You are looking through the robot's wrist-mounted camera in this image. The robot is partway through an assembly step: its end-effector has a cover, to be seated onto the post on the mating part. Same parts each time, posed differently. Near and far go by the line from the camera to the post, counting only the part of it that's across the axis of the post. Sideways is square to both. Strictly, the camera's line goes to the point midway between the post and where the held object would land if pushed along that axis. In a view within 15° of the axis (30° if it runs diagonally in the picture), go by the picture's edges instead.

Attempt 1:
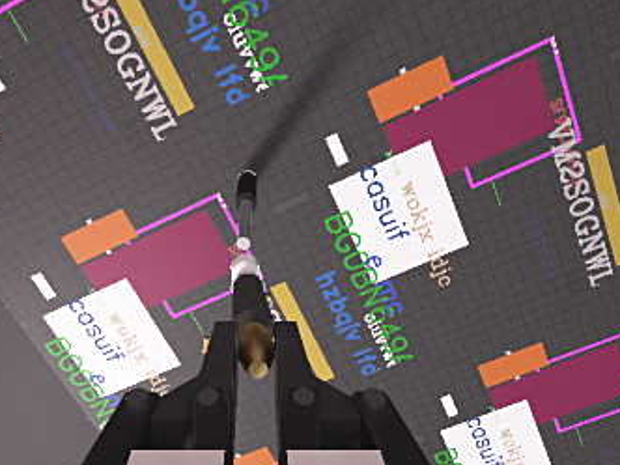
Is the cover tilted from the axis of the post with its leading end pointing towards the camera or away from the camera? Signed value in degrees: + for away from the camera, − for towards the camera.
6
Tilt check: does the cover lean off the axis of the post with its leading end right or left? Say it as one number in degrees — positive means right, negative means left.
-4
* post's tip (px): (243, 243)
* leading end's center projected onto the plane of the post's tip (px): (246, 245)
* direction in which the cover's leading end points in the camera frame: [-0.07, -0.19, 0.98]

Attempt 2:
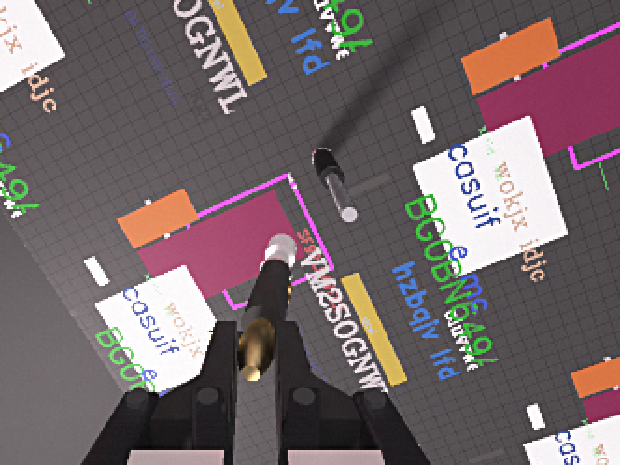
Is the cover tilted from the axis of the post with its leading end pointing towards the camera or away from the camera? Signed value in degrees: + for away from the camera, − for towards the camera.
-2
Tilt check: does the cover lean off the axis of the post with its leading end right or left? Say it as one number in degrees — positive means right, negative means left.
8
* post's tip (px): (349, 214)
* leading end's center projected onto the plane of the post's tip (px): (282, 246)
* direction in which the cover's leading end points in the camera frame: [0.17, -0.33, 0.93]

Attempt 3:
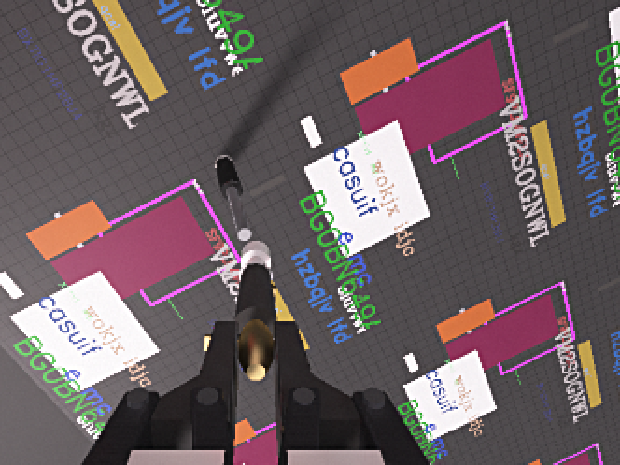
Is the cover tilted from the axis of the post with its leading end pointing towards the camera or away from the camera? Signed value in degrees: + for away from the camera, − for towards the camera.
6
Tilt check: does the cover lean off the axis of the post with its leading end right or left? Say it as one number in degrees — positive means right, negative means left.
7
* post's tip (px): (244, 234)
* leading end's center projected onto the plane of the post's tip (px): (247, 228)
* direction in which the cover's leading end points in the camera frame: [0.00, -0.28, 0.96]

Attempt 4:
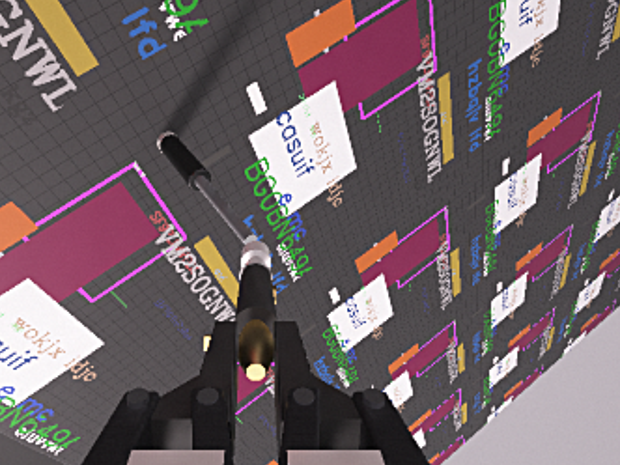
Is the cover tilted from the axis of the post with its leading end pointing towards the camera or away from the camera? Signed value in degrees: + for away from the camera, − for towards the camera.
28
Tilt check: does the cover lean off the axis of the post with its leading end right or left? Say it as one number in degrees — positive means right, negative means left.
15
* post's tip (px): (250, 240)
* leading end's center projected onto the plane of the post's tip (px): (244, 240)
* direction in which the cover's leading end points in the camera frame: [0.00, -0.28, 0.96]

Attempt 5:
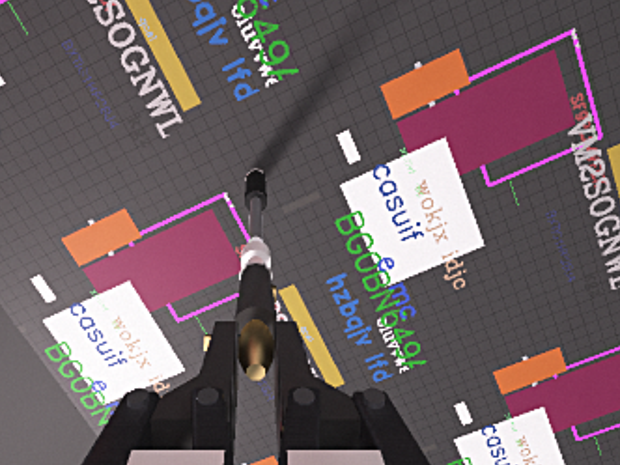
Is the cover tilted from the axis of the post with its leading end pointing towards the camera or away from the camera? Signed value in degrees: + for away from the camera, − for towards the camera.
0
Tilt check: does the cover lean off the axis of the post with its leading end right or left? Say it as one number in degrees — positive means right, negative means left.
0
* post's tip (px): (255, 243)
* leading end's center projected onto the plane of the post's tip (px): (255, 243)
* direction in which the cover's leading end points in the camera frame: [0.00, -0.28, 0.96]

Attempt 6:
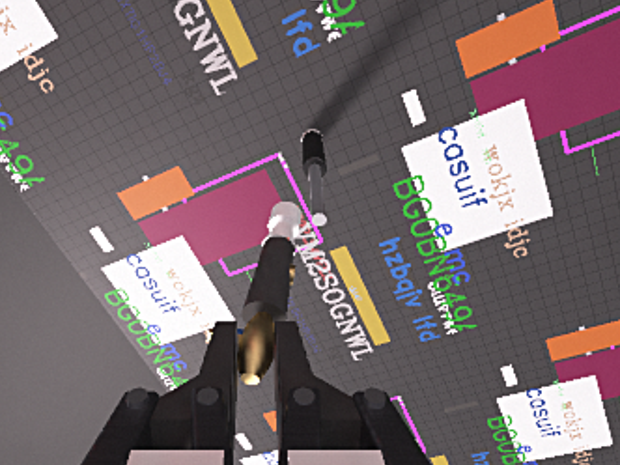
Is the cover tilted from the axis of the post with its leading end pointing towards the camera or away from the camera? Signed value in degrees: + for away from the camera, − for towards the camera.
-9
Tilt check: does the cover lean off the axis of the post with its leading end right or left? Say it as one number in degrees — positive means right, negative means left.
6
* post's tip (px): (319, 219)
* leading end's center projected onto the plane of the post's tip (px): (287, 199)
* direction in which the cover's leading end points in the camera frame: [0.19, -0.55, 0.81]

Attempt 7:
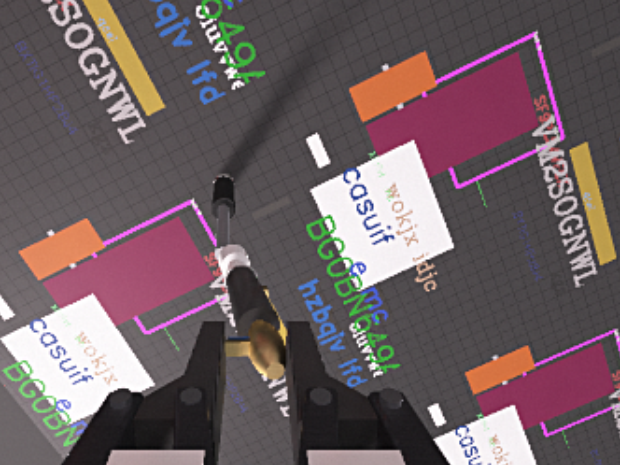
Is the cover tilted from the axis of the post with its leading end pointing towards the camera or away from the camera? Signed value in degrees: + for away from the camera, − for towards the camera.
1
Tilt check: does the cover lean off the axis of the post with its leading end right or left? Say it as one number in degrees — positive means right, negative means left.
-8
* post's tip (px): (222, 254)
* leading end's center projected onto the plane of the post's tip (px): (232, 254)
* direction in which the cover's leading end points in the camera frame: [-0.20, -0.26, 0.94]

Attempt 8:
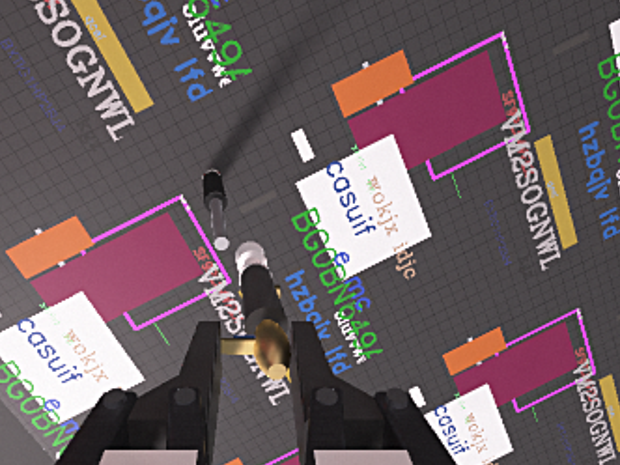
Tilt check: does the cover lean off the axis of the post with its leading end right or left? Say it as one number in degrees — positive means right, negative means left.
1
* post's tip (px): (221, 243)
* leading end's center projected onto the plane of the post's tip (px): (246, 244)
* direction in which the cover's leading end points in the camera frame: [-0.11, -0.28, 0.95]
